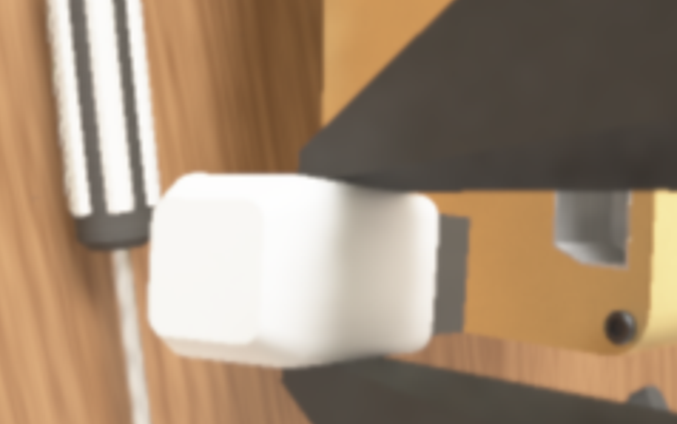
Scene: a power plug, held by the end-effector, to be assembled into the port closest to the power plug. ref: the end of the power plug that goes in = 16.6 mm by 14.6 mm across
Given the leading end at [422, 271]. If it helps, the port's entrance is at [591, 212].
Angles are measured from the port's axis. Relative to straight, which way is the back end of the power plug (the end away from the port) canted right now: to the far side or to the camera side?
Camera side
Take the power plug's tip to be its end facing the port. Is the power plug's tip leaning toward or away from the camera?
It's leaning away from the camera.
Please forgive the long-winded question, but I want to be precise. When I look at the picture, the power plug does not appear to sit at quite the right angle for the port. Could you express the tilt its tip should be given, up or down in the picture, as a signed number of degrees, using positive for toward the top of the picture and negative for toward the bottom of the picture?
+3°
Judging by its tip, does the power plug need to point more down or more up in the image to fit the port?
up
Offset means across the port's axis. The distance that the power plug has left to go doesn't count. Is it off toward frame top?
No
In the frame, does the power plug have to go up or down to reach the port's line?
It has to go up in the frame.
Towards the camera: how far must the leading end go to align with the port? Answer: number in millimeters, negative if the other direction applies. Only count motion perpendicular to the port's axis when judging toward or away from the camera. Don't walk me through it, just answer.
0.8
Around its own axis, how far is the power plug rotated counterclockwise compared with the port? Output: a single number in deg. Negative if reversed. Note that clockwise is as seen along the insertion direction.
1
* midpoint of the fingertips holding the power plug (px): [321, 269]
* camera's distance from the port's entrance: 20.0 cm
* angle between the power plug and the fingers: 54°
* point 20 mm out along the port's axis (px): [519, 213]
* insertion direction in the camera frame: [0.77, -0.10, 0.63]
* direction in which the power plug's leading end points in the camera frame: [0.53, -0.06, 0.85]
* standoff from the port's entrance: 42.3 mm
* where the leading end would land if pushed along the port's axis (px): [589, 260]
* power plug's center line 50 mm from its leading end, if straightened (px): [129, 294]
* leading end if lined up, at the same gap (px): [423, 215]
